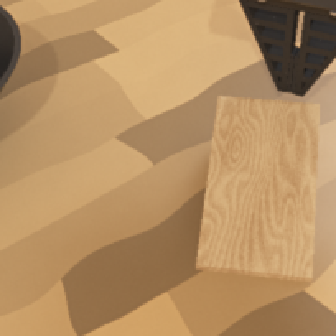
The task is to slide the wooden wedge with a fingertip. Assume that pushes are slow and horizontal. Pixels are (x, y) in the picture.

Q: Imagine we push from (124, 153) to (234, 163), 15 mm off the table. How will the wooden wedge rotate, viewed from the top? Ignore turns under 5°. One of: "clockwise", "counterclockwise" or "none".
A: none
